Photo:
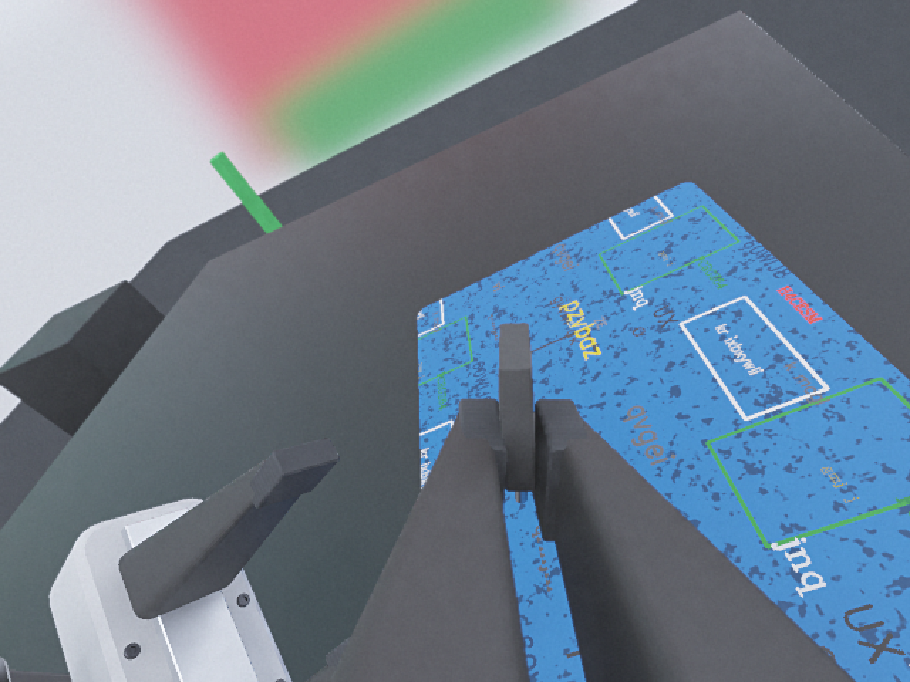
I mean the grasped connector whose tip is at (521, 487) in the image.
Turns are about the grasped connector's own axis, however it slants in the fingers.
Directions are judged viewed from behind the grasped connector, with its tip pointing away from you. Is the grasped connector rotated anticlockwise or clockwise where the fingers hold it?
clockwise
